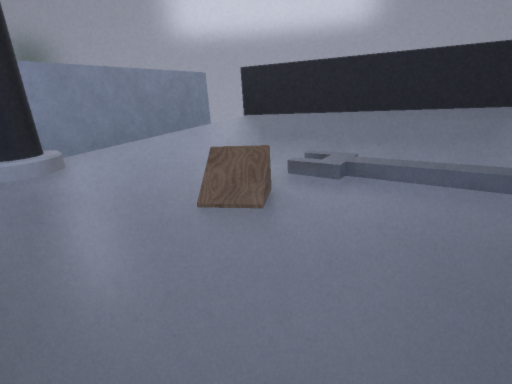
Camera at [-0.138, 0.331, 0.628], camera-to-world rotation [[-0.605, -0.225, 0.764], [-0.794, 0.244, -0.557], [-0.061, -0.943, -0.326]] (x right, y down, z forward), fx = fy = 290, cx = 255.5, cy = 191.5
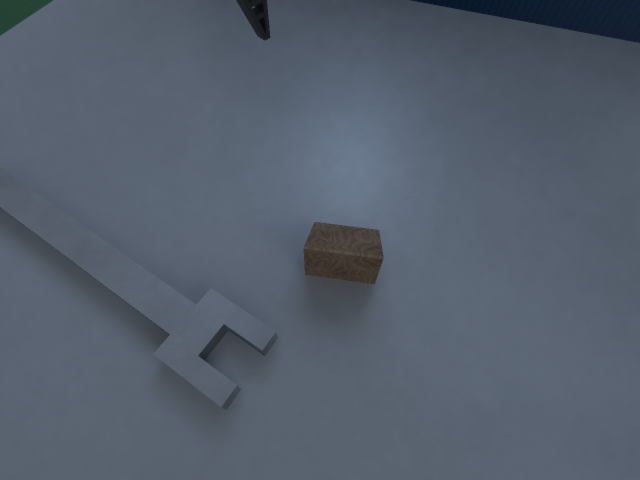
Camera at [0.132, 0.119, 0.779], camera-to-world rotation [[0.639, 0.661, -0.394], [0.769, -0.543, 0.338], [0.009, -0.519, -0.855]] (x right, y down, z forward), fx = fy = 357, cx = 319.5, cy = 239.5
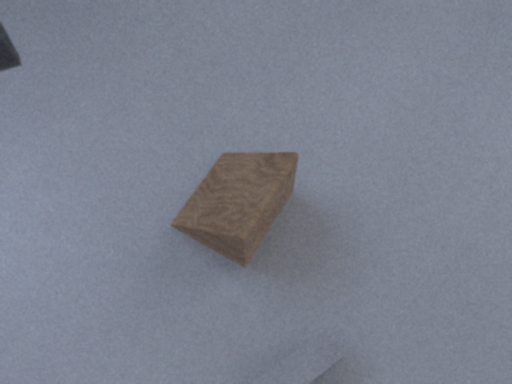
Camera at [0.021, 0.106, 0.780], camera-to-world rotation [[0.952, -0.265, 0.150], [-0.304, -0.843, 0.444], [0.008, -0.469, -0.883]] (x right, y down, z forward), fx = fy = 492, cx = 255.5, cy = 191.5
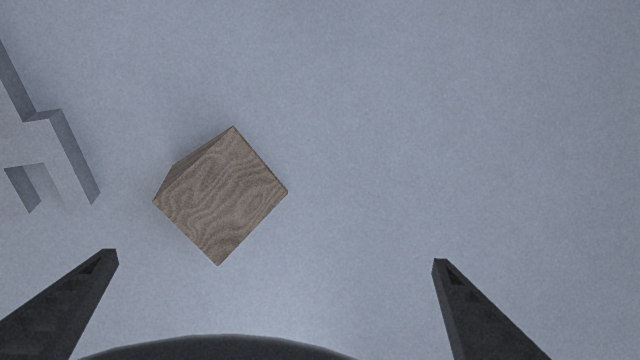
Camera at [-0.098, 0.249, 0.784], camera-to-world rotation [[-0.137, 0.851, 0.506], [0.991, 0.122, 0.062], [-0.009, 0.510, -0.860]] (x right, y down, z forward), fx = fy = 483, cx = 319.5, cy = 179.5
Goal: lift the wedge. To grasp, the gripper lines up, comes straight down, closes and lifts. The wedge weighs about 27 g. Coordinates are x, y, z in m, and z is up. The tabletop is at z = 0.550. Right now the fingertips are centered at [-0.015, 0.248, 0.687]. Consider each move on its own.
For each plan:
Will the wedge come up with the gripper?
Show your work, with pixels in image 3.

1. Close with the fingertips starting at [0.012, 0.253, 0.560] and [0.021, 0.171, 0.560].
Open fingertips: [152, 158] and [208, 298]
Their height above the table: 0.010 m
Way in: clear.
The fingers overlap it by 0.001 m from their tips.
They meet a corner or a slope.
That's too steep for friction to hold.
Answer: No

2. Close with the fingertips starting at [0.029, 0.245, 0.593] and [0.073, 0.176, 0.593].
Open fingertips: [178, 123] and [321, 227]
Their height above the table: 0.043 m
Way in: clear.
Between the pads: nothing. They close 0.006 m short of it.
Answer: No
